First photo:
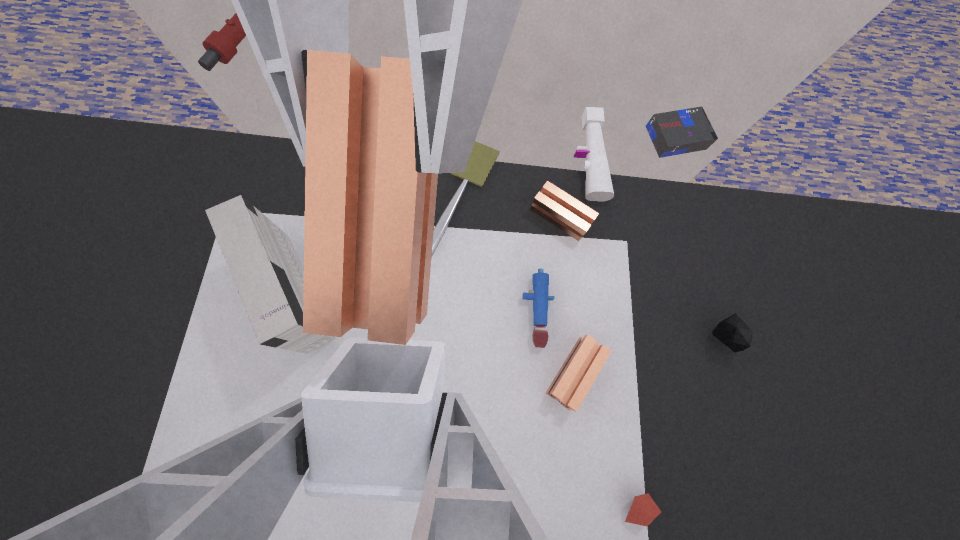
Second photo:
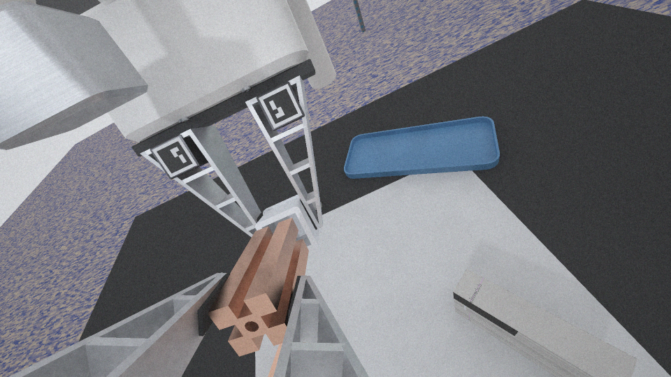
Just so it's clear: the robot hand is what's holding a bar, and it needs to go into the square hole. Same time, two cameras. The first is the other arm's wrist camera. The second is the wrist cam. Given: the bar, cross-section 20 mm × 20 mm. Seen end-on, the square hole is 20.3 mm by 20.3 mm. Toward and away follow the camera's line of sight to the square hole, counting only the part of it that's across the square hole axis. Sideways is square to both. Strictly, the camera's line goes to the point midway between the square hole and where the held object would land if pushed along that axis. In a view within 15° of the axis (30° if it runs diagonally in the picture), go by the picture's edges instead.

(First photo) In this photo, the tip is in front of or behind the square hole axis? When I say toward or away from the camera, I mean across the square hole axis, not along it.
in front

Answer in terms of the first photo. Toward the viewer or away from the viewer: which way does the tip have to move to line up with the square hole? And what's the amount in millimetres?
away, 1.9 mm

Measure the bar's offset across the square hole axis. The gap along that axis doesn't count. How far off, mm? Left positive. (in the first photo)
1.8 mm

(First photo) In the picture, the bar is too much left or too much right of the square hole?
Too much left

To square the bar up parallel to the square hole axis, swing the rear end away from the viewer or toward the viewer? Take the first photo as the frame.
toward

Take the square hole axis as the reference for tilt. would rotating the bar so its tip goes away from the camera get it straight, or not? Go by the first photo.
yes

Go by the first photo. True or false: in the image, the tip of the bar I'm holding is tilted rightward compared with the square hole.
False

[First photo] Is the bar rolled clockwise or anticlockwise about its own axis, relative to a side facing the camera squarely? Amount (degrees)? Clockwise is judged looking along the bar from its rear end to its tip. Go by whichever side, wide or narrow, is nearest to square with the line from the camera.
clockwise, 18.9°

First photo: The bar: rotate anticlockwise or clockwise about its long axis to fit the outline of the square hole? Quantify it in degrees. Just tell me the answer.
anticlockwise, 2.5°

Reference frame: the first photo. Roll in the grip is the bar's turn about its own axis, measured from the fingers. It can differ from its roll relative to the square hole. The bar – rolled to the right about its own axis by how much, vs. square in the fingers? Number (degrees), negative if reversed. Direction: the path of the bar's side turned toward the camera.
24.6

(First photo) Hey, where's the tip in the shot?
(372, 322)

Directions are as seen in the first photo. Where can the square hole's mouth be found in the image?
(382, 365)

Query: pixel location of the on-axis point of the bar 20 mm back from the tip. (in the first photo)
(377, 230)

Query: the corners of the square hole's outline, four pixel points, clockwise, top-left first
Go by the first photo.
(354, 343), (432, 346), (417, 394), (319, 389)

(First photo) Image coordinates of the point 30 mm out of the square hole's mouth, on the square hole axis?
(377, 239)

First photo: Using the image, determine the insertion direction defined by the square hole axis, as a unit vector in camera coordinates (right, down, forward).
[-0.04, 0.96, 0.28]

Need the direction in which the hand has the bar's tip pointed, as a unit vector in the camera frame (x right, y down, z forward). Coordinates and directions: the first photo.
[-0.10, 0.98, 0.18]

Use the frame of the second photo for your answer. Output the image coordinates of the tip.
(282, 241)

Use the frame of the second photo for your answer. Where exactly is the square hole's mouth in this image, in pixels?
(286, 236)

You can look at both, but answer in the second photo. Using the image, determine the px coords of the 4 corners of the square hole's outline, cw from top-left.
(261, 227), (295, 212), (311, 244), (278, 258)

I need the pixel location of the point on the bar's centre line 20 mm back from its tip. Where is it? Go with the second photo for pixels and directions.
(273, 266)

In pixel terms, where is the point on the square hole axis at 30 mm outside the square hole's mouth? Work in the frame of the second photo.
(274, 264)

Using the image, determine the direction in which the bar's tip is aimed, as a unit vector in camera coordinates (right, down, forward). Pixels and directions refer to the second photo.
[-0.01, -0.34, 0.94]

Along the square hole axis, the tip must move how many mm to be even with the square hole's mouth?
12.0 mm

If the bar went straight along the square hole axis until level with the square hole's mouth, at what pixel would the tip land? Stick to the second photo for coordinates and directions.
(286, 231)

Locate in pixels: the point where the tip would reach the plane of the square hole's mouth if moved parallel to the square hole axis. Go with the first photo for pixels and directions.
(374, 370)

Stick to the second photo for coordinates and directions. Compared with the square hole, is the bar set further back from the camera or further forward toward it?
Further forward

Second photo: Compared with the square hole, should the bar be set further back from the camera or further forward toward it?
Further back
